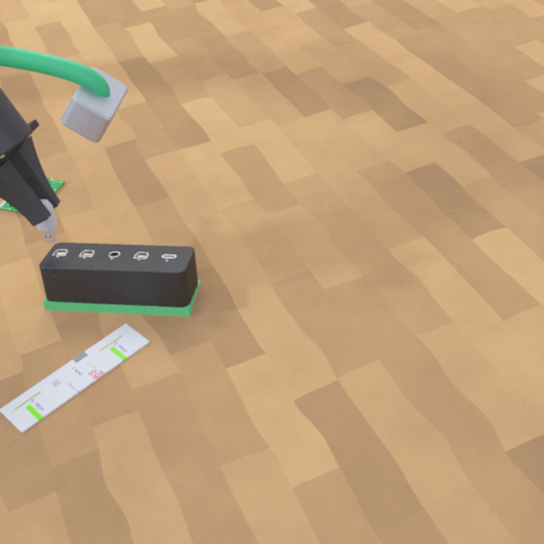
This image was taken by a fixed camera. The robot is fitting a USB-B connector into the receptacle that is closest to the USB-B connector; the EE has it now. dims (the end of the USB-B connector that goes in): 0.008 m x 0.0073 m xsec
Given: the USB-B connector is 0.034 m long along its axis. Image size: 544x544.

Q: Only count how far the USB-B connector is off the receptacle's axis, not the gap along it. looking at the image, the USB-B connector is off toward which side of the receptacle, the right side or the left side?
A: the left side

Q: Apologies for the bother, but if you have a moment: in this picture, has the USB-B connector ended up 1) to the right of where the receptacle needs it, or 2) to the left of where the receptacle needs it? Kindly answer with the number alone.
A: 2

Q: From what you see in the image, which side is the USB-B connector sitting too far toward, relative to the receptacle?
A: The left
